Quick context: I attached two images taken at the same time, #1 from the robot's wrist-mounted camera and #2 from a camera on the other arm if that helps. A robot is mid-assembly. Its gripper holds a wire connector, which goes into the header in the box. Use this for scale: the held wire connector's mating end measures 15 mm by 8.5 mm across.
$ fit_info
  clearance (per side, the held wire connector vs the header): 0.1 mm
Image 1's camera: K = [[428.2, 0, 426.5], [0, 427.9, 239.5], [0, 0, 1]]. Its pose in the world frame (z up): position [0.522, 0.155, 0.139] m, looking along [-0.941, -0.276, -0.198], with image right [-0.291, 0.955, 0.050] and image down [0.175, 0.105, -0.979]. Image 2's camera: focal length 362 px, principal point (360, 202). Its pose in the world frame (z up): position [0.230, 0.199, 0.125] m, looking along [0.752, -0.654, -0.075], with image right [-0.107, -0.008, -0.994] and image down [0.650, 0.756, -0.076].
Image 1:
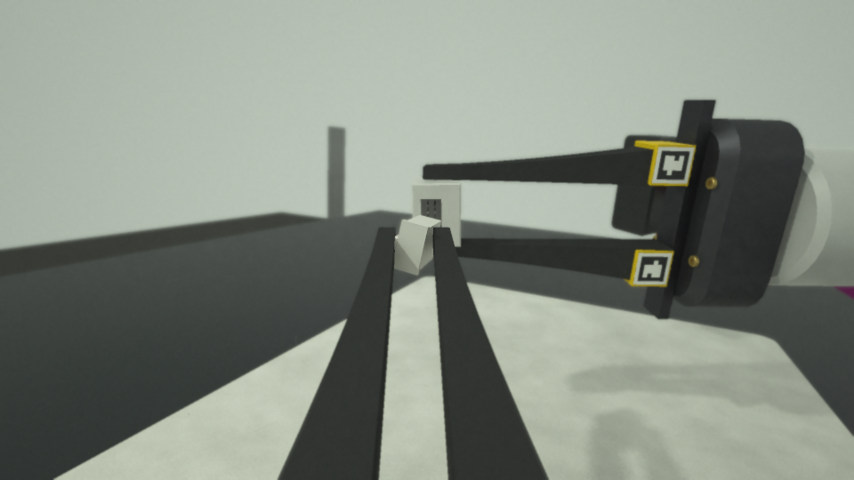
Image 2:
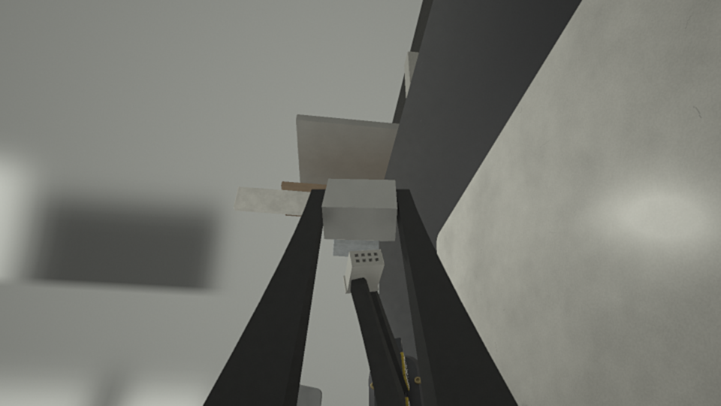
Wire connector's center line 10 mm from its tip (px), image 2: (363, 269)
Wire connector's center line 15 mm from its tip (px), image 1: (416, 243)
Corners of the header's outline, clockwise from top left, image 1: (420, 199), (441, 198), (441, 233), (421, 234)
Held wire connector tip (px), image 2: (366, 257)
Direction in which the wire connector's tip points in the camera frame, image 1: [0.24, -0.16, 0.96]
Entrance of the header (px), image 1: (431, 216)
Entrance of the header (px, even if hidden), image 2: (361, 222)
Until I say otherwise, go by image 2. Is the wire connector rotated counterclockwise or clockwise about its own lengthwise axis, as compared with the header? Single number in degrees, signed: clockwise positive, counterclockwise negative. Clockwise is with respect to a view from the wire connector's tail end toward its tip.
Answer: 13.0
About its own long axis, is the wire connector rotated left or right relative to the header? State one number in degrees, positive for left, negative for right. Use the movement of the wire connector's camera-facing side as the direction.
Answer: -13.0
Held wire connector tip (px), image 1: (426, 236)
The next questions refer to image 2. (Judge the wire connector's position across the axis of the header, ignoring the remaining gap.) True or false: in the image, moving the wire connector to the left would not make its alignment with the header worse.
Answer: True
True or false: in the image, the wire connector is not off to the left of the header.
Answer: True
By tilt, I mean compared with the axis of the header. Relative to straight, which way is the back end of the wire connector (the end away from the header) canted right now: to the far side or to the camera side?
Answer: Far side
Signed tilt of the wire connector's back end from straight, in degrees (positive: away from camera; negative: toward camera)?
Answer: +12.1°
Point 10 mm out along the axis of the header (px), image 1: (430, 223)
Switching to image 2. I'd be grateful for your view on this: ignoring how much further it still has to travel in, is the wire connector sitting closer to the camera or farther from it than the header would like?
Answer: farther
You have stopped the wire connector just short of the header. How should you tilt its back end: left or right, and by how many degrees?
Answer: Right, 7.5°
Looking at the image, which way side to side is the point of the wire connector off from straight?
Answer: Right
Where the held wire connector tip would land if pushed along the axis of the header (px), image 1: (428, 222)
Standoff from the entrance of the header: 21.1 mm
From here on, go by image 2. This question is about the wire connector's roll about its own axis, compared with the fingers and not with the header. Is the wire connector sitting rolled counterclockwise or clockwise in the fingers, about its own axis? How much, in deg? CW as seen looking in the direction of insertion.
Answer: 12.6° clockwise
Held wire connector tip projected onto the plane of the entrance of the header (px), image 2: (367, 220)
